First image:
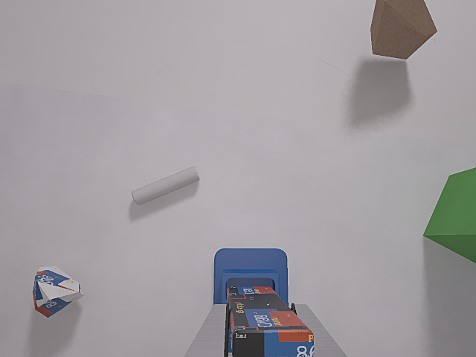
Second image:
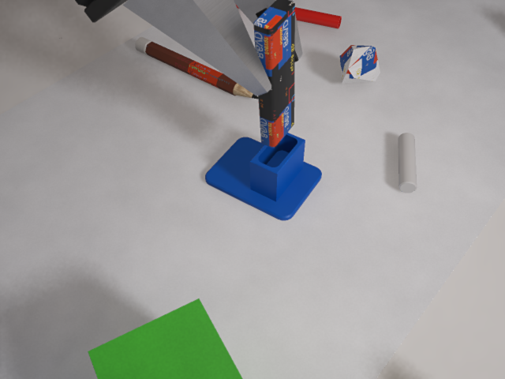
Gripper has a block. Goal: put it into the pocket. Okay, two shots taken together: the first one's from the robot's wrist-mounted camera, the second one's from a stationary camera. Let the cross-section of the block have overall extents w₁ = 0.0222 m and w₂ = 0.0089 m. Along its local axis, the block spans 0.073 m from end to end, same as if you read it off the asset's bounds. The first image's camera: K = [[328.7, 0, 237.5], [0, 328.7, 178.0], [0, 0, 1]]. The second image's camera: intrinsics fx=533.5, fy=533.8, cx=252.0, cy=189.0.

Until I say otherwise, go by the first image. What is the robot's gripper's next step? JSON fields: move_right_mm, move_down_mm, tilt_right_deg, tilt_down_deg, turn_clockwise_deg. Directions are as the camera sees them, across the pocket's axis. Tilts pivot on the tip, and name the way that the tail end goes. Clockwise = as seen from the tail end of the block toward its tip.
{"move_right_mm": 0.8, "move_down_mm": -0.9, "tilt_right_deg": -3, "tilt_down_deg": -1, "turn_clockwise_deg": 0}
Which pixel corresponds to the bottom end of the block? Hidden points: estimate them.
[249, 295]
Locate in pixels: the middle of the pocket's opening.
[250, 290]
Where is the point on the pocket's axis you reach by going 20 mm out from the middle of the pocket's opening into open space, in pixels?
[252, 296]
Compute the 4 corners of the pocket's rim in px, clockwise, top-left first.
[225, 277], [275, 277], [275, 303], [225, 302]
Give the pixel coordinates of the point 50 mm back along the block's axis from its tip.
[262, 324]
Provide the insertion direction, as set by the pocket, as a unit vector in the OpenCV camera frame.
[0.00, 0.18, 0.98]
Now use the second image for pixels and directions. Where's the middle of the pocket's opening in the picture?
[278, 150]
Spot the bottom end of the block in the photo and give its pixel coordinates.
[278, 133]
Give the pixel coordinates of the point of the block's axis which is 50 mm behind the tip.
[275, 56]
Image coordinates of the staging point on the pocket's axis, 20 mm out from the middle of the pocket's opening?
[279, 122]
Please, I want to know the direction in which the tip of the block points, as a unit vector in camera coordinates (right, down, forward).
[0.06, 0.62, 0.78]
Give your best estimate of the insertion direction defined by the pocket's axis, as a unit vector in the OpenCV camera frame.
[0.01, 0.65, 0.76]
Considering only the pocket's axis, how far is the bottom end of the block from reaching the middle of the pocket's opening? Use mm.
11.5 mm
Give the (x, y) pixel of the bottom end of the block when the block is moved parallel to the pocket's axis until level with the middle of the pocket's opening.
[277, 148]
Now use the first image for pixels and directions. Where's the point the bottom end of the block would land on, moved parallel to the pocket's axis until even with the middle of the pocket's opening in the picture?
[248, 292]
